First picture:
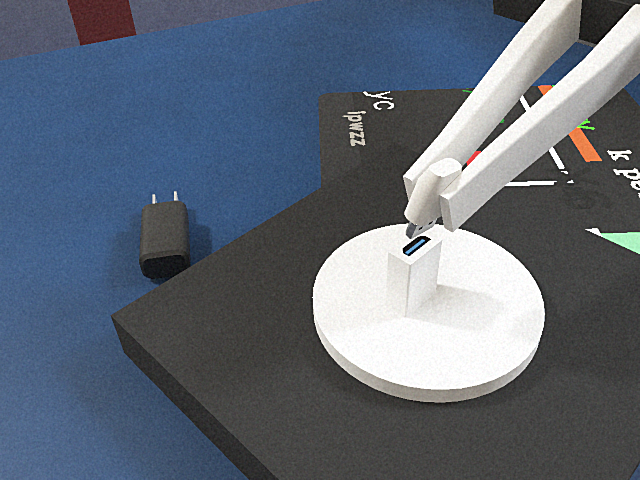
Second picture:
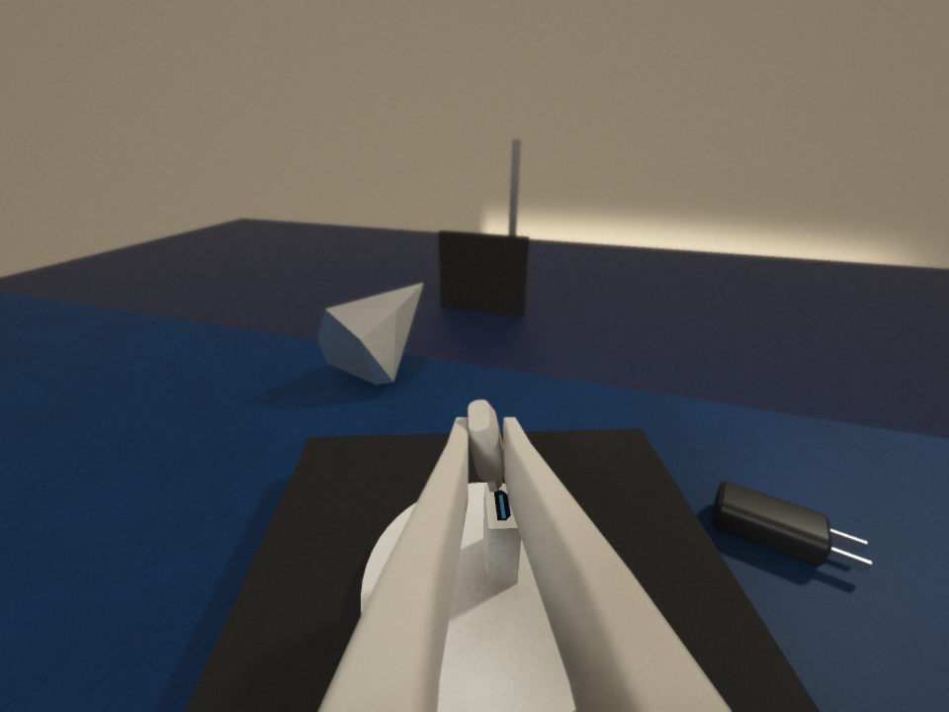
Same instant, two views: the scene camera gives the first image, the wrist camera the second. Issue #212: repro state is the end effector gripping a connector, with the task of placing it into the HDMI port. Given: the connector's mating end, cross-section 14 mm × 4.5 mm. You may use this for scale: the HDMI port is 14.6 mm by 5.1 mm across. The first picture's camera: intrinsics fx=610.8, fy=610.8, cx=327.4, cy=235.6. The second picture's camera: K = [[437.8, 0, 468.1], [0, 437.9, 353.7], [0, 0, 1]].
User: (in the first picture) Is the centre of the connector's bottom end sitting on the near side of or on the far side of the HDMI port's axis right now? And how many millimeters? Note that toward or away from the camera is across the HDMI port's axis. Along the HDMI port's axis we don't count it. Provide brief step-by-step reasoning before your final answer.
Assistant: The first picture: lower end at (417, 230), HDMI port at (415, 244)
The second picture: lower end at (495, 475), HDMI port at (502, 504)
Let g be the gap along the axis, d the offset away from the first picture's camera, and s the offset to the right in the first picture
s ≈ 0.4 mm
In the first picture it looks 5.8 mm out along the axis: 0.76 g + 0.65 d = 5.8
In the second picture it looks 9.8 mm out along the axis: 0.69 g - 0.53 d - 0.5 s = 9.8
Solving: g = 11.2 mm, d = -4.2 mm
Answer: 4.2 mm to the near side
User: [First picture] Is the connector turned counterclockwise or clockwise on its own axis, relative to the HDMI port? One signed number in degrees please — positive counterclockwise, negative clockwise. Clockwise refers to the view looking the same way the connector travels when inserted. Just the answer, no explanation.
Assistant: -2
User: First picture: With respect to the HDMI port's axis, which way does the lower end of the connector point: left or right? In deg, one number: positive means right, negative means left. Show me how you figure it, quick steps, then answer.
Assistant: Lower end at (417, 230)
30 mm back along its center line: (444, 169)
If it were straight, that would be at (423, 164)
The difference has a component of 21.2 px right
At about 2.86 px/mm, that's 21.2 / 2.86 = 7.4 mm
Its tail end leans asin(7.4 / 30) = 14° that way, so its lower end points left
Answer: -14
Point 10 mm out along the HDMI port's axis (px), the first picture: (417, 225)
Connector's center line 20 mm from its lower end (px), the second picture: (485, 438)
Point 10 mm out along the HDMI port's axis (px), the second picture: (503, 484)
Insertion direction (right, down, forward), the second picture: [0.00, 0.89, 0.47]
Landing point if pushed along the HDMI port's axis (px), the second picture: (494, 498)
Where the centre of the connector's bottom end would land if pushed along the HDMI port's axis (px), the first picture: (415, 251)
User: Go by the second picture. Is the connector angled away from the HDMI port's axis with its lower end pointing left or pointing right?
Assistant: Right
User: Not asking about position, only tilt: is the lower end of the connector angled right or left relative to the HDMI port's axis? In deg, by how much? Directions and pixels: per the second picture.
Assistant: 11° right
